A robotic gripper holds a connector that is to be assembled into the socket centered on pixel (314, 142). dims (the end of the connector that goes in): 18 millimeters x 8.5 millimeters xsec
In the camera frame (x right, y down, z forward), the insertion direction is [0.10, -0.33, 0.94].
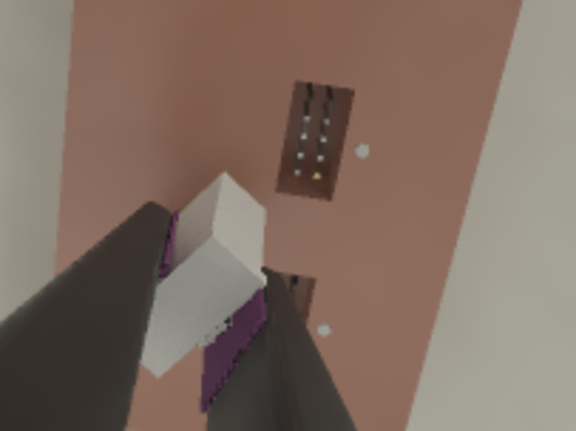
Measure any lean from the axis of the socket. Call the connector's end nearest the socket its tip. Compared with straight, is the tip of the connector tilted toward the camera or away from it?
The tip is tilted 3° away from the camera.
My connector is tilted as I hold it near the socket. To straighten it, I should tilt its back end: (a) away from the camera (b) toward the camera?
a
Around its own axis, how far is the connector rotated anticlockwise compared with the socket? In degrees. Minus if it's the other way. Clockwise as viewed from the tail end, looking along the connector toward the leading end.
-36
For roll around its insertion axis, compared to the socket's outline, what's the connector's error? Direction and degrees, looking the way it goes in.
Clockwise 36°
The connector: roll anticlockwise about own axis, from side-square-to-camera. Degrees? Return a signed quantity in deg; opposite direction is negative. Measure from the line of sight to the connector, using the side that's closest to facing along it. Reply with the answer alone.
-31
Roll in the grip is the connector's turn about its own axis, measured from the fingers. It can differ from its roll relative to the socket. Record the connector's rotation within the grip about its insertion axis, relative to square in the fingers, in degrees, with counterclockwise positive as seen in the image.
-13°
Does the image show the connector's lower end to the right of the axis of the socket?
No
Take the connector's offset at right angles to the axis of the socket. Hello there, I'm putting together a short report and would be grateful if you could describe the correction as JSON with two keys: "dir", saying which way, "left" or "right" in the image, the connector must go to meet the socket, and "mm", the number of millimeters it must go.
{"dir": "right", "mm": 15.3}
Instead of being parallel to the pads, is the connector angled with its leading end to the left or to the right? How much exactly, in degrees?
0°
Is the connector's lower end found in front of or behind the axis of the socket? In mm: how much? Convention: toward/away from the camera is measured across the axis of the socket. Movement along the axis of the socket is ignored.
Behind, 13.4 mm
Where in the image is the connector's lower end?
x=203, y=228
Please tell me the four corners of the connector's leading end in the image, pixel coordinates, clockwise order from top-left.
x=142, y=247, x=224, y=170, x=265, y=208, x=183, y=283
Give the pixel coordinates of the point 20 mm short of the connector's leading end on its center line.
x=186, y=300
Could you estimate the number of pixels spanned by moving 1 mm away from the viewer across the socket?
6.2
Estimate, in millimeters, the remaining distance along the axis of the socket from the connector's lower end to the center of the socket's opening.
5.0 mm
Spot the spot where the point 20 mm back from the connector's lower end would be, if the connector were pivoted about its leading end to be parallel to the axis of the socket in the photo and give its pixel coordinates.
x=186, y=306
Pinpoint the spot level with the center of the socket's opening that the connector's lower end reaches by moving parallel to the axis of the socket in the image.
x=206, y=212
